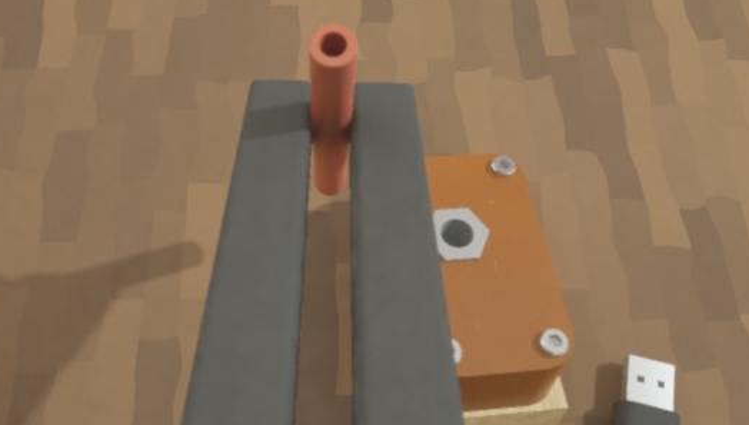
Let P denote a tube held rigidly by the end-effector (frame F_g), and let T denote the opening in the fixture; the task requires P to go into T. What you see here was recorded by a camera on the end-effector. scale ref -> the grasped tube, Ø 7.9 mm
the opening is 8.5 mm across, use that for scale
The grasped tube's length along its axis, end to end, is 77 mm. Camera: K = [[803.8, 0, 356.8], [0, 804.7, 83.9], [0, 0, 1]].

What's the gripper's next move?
Tilt the tube's rear end 3° left and 19° away from the camera, pivoting on its leading end. Shift the tube 33.3 mm right and 3.8 mm towards the camera. Then slide it straight in.

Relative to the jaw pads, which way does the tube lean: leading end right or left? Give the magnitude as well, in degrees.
0°

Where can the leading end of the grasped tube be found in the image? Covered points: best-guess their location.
(329, 180)

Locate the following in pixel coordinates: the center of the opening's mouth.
(457, 233)

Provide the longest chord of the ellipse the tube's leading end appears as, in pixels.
32

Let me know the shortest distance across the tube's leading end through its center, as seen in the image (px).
31

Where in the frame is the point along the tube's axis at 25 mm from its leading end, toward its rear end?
(330, 148)

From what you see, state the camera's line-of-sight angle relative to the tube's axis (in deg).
16

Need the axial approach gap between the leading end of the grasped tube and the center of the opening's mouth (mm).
9.5

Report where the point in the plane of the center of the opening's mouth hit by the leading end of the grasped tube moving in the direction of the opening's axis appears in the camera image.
(329, 202)

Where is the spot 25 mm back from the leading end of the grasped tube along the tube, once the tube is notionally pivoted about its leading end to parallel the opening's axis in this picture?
(331, 114)

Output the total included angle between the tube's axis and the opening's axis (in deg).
20
